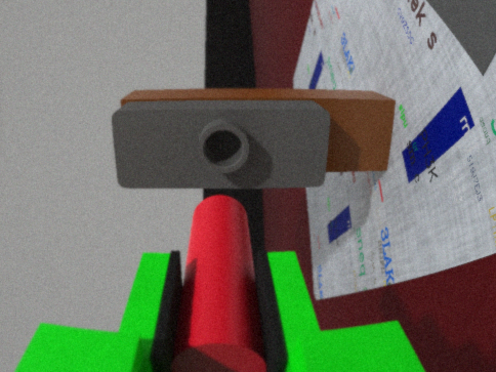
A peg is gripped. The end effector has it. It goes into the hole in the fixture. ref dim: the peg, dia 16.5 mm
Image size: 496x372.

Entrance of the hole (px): (223, 149)
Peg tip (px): (219, 219)
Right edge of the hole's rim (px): (242, 148)
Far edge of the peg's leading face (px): (220, 242)
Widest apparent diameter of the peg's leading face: 54 px
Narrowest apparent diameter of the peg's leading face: 47 px
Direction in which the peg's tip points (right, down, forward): [0.02, -0.29, 0.96]
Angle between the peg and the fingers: 1 degree
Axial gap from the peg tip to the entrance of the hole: 84.4 mm
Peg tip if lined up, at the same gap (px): (226, 233)
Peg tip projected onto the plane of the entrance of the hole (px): (219, 140)
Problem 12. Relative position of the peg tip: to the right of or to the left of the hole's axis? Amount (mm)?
Left, 2.0 mm
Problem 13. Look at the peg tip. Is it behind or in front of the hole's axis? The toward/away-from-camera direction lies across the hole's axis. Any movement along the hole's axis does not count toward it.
In front
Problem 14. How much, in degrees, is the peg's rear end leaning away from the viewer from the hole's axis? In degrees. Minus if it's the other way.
0
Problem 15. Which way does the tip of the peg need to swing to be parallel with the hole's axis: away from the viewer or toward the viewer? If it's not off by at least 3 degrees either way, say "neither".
neither
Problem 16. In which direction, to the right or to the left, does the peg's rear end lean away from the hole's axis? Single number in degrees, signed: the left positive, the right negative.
0
